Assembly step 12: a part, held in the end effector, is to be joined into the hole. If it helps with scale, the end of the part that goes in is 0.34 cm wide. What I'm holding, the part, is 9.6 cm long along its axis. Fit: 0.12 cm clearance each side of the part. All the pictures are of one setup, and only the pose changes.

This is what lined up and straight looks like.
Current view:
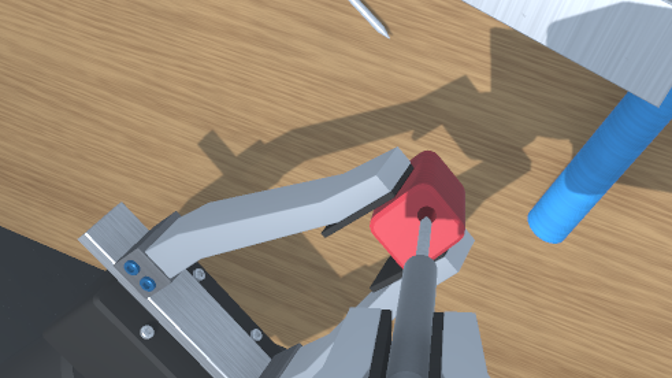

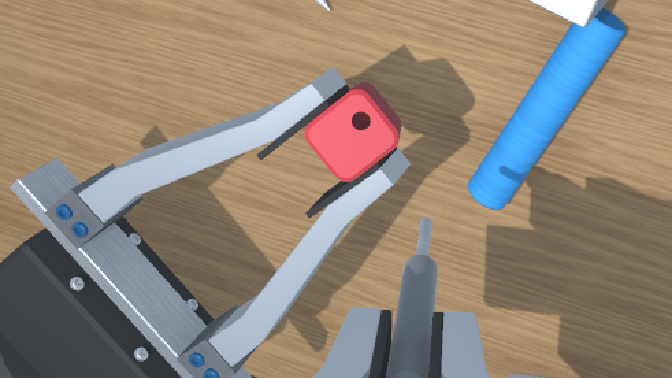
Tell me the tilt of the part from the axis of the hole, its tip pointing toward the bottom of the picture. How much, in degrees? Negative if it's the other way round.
-9
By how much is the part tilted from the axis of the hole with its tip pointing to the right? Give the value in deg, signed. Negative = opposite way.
3
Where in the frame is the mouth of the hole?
[361, 121]
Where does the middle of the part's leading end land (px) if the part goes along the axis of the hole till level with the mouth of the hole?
[426, 209]

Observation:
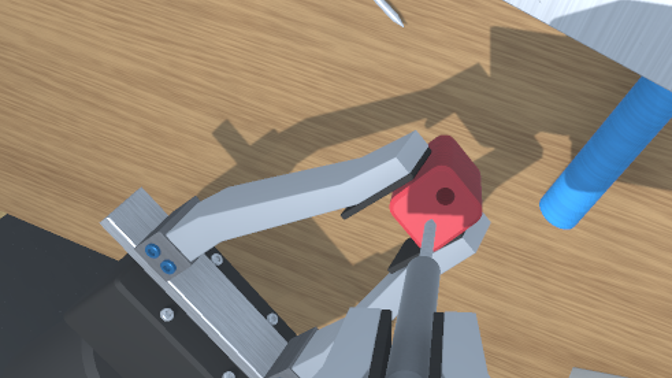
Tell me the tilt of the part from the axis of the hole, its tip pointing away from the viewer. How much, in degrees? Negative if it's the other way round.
0
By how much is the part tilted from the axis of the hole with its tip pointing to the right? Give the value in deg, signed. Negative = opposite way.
1
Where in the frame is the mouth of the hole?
[445, 196]
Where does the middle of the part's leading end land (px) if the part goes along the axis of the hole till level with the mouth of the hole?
[432, 209]

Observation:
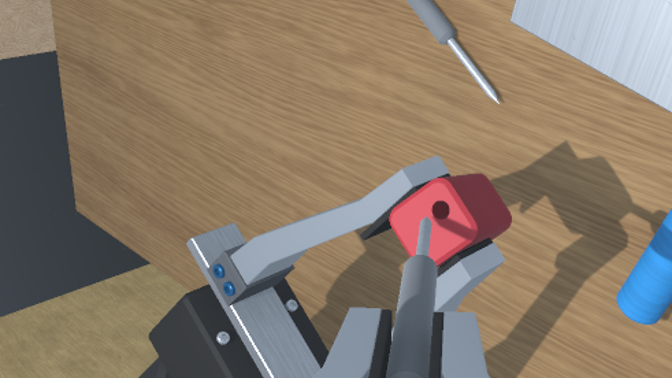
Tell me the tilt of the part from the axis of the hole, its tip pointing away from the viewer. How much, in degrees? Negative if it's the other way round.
16
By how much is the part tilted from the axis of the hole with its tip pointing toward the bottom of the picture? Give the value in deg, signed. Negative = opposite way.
-20
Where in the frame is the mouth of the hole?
[440, 209]
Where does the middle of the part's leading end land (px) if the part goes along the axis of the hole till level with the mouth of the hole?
[430, 216]

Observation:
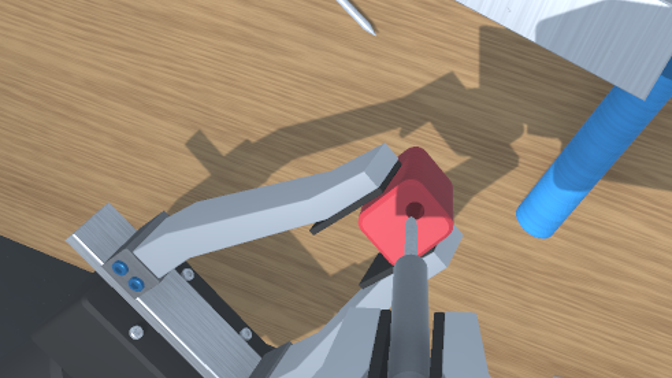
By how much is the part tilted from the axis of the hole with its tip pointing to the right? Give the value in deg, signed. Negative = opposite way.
-2
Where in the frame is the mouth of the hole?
[415, 210]
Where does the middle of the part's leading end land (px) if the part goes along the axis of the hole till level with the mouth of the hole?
[411, 213]
